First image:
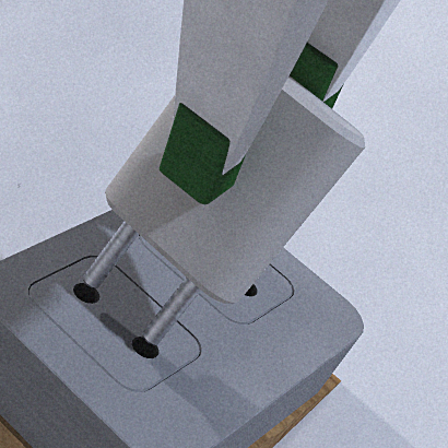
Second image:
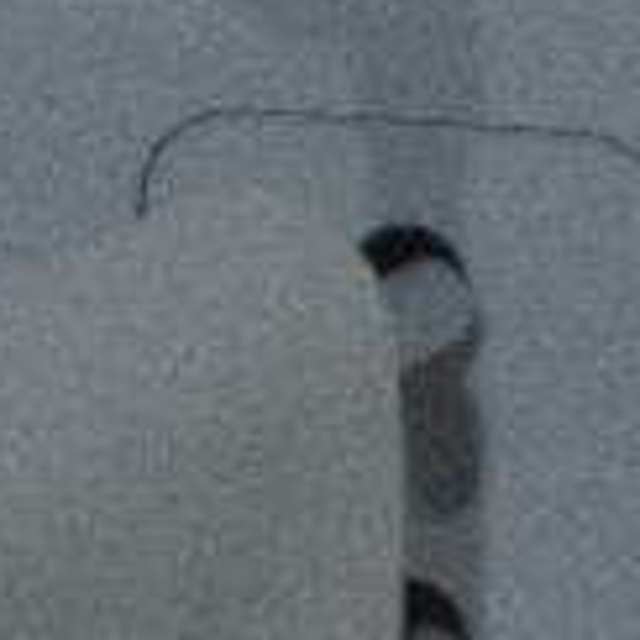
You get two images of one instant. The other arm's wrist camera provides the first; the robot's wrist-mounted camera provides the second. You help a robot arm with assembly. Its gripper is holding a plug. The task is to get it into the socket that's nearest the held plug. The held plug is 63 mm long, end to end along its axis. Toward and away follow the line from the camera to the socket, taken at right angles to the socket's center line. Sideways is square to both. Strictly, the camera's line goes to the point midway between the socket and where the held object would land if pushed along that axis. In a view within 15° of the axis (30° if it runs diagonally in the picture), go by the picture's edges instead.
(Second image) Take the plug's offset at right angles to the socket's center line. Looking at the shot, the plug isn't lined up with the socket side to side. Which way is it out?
Right

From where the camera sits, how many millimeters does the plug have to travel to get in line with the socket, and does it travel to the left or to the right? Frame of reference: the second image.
1.8 mm, to the left

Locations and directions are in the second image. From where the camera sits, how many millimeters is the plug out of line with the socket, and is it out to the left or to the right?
1.8 mm, to the right

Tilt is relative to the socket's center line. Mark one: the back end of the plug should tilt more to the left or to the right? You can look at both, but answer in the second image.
right

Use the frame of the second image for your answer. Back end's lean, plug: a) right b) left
b

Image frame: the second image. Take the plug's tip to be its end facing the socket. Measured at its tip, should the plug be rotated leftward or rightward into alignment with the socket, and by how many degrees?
Leftward, 21°

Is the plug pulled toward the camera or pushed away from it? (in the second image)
pulled

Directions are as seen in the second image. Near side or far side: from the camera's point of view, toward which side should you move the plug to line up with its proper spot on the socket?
Far side

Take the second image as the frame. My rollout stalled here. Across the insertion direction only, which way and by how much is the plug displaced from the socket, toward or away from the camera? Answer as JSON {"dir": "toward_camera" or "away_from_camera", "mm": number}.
{"dir": "toward_camera", "mm": 0.7}
